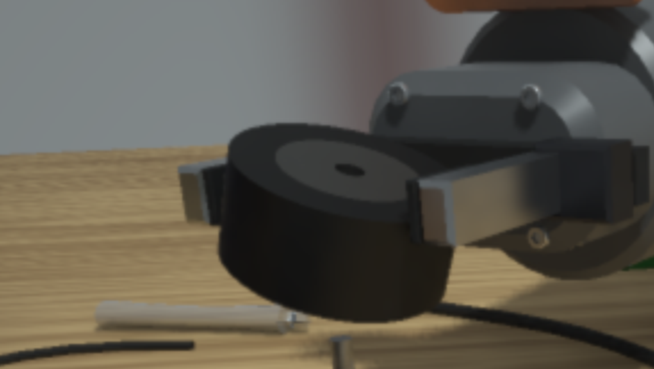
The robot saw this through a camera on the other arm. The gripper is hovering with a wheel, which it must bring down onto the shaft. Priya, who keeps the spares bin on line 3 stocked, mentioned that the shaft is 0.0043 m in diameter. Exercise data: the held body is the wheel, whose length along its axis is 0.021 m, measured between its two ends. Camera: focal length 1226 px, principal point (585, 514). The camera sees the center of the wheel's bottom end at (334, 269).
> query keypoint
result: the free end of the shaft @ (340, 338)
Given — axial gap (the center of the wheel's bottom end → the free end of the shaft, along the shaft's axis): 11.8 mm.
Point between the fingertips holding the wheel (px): (305, 205)
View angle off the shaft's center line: 75°
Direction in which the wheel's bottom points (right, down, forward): [-0.26, 0.80, 0.55]
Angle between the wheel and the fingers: 91°
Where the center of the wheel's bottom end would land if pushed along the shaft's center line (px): (340, 328)
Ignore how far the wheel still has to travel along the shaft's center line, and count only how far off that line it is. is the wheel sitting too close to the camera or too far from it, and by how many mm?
too far from the camera, 7.2 mm
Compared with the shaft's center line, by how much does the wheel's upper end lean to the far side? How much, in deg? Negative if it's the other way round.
-14
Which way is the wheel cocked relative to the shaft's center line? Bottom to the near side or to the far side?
Far side
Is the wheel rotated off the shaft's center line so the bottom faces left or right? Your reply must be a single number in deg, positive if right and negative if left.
-14
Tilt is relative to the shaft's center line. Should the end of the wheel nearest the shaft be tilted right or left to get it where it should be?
right
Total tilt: 20°
